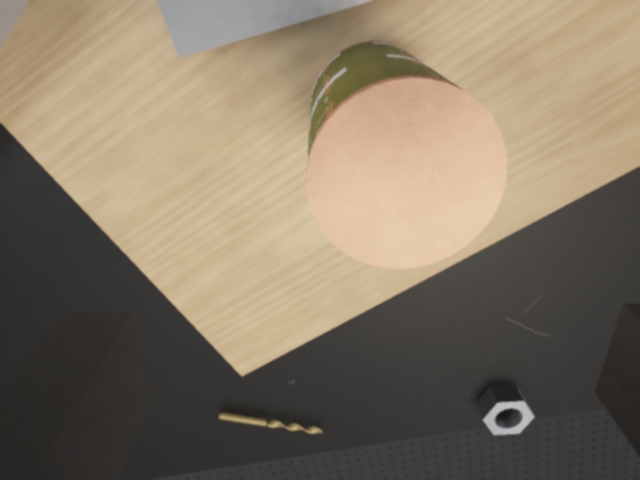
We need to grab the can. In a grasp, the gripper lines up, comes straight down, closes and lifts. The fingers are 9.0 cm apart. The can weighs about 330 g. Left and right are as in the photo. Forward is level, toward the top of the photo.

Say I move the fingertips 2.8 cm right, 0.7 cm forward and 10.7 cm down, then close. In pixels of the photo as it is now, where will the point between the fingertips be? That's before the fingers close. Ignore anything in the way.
(418, 154)

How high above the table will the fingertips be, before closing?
9.3 cm

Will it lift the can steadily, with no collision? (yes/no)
yes

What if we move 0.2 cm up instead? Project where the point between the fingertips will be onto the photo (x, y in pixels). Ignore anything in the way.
(375, 358)

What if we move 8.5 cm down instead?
(348, 191)

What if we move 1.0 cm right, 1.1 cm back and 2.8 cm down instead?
(399, 314)

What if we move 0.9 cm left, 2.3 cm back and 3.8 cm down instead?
(324, 327)

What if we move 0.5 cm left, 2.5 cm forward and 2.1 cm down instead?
(347, 190)
